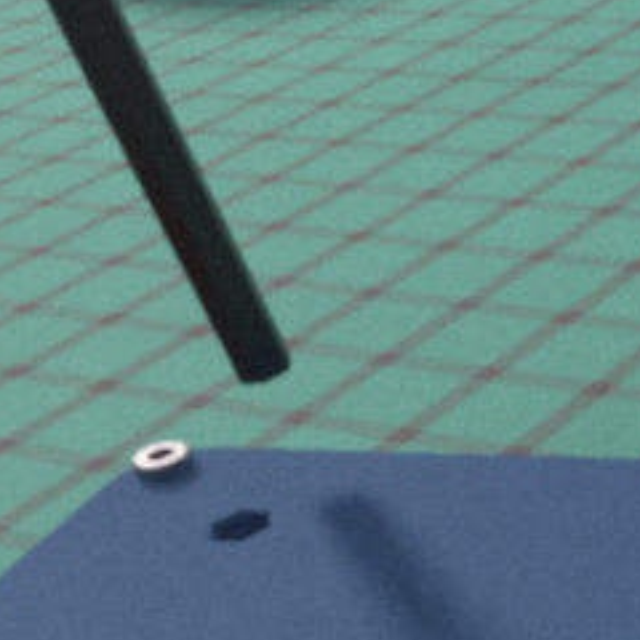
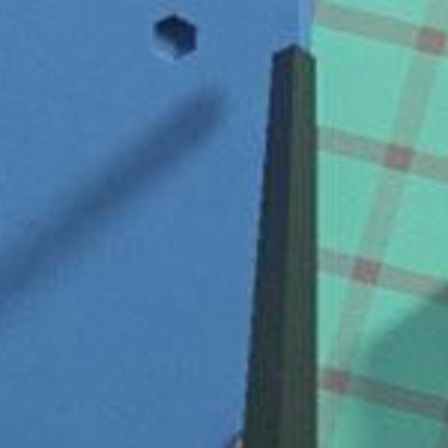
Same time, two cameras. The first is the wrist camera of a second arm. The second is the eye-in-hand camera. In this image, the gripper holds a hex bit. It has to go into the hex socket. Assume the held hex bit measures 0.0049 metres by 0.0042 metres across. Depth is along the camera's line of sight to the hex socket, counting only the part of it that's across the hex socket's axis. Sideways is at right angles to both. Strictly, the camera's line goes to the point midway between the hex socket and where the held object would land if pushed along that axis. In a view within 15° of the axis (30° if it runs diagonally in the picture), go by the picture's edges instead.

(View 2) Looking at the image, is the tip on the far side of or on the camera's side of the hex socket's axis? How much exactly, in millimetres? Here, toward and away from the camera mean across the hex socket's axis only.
camera's side, 2.3 mm
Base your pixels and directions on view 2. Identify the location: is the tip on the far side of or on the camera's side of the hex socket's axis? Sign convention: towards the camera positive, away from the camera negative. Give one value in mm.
2.3
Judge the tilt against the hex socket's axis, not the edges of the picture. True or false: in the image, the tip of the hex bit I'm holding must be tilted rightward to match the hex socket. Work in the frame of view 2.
False
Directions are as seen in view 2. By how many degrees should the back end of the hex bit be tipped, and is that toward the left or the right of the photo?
2.4°, toward the right.
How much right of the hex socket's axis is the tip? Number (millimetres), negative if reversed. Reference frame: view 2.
11.8
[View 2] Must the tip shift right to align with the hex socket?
no
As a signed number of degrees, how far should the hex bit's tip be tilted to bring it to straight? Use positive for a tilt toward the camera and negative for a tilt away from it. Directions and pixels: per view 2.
+7.8°
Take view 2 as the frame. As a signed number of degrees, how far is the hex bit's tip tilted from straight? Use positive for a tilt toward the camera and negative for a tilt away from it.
-7.8°
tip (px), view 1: x=268, y=373
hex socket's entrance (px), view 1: x=240, y=525
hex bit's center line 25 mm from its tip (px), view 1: x=121, y=78
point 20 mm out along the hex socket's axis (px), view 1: x=154, y=290
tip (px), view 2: x=294, y=67
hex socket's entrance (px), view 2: x=174, y=38
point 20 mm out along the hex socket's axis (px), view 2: x=157, y=161
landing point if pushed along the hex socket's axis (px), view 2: x=292, y=26
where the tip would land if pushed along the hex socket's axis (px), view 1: x=294, y=452
